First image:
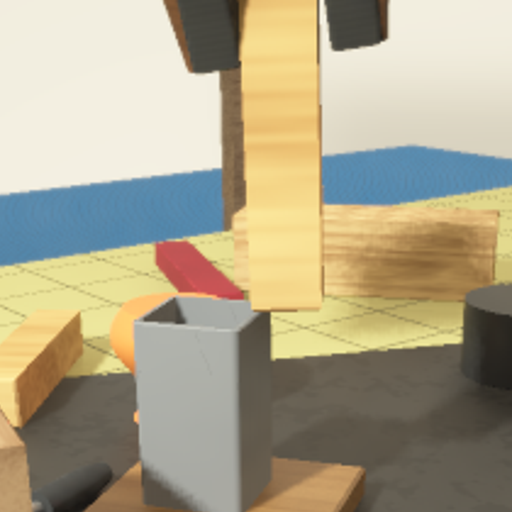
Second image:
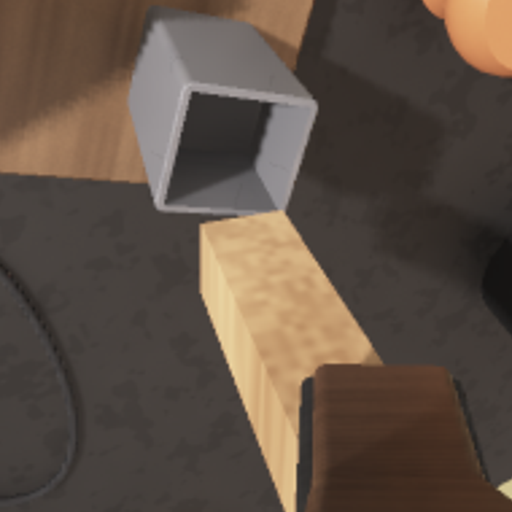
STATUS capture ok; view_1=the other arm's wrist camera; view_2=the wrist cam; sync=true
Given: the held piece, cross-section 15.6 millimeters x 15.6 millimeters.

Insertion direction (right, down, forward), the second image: [-0.35, -0.42, 0.84]

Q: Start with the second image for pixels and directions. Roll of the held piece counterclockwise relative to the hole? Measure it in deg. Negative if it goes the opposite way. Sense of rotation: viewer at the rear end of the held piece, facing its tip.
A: 13.1

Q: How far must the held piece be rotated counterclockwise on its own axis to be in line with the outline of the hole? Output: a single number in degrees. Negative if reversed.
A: -13.1
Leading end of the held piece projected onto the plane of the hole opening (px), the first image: (288, 312)
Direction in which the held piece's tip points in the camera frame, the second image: [-0.39, -0.39, 0.84]

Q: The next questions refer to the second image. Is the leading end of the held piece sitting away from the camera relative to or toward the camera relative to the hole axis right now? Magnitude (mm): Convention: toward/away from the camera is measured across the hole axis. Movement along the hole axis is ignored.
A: 18 mm away

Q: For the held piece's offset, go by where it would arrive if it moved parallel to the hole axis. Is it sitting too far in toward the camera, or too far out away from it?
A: Too far out away from it

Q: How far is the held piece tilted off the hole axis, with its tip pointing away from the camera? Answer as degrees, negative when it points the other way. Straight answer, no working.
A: 0.9
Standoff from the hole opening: 2 mm
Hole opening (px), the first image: (203, 311)
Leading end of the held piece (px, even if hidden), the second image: (240, 249)
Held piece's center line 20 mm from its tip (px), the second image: (275, 317)
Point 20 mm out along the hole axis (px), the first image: (200, 222)
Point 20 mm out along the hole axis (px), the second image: (270, 217)
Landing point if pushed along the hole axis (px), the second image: (238, 244)
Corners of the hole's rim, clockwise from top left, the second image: (191, 91), (311, 107), (279, 212), (163, 205)
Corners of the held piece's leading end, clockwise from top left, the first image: (260, 298), (320, 297), (317, 311), (255, 312)
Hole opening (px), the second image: (238, 156)
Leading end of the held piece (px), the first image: (288, 304)
